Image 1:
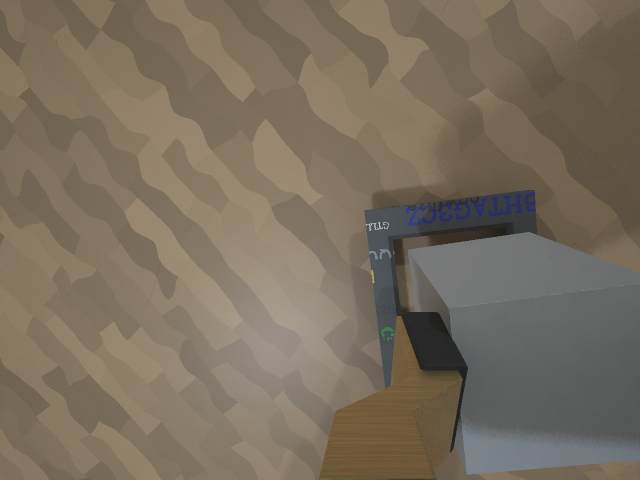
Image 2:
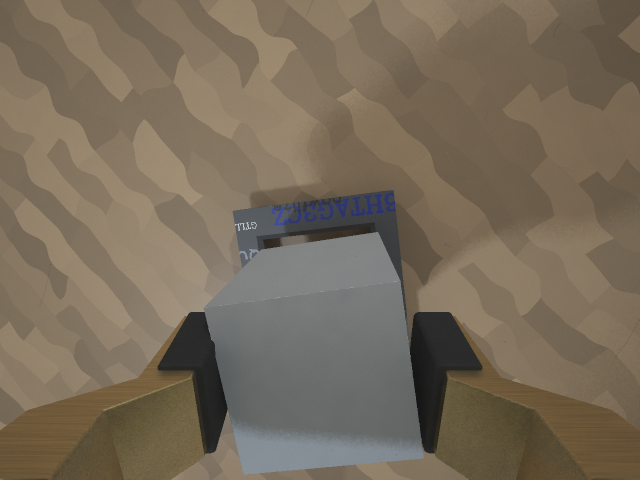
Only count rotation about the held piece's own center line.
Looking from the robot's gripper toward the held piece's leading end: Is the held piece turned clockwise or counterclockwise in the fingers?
Counterclockwise

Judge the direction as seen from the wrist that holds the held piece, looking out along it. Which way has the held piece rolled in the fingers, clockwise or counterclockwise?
Counterclockwise

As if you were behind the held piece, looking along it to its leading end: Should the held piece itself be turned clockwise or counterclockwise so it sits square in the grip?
Clockwise
